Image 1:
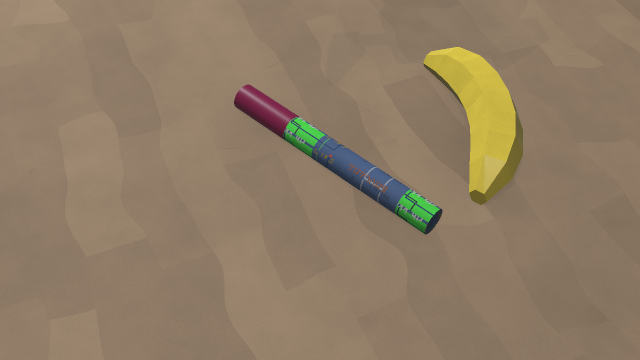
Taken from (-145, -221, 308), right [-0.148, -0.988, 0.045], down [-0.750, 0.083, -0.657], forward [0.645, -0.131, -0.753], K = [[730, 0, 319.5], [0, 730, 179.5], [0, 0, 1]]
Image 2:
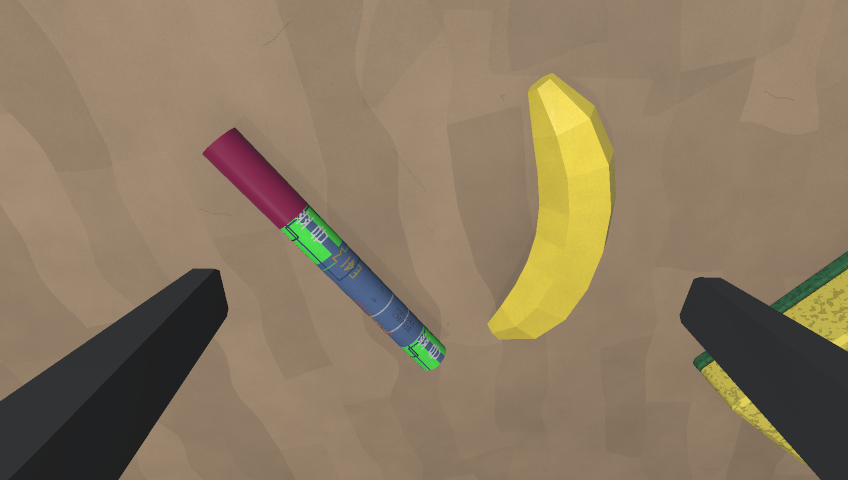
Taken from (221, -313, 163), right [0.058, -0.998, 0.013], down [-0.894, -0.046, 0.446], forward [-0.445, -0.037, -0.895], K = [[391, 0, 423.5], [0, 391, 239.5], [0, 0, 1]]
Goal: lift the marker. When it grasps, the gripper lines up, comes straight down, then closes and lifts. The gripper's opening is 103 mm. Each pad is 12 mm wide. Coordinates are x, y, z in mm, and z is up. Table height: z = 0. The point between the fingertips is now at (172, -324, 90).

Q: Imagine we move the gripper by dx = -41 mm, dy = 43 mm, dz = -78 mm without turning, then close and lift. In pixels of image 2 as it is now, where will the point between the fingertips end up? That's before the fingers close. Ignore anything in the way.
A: (337, 265)

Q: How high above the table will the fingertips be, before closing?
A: 12 mm

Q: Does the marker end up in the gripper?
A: No.

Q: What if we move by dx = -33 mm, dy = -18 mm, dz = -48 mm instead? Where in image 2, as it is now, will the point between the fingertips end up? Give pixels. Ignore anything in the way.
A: (487, 295)

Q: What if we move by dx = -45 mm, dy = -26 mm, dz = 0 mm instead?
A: (536, 433)

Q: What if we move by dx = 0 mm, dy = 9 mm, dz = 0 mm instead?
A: (417, 291)

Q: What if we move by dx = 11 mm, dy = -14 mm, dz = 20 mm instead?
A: (558, 311)

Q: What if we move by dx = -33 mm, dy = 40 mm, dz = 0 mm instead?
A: (288, 393)

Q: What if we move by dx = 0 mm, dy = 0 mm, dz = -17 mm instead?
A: (452, 255)

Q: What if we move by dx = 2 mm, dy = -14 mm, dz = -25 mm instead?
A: (500, 237)

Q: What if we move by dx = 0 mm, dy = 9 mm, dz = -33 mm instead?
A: (419, 229)
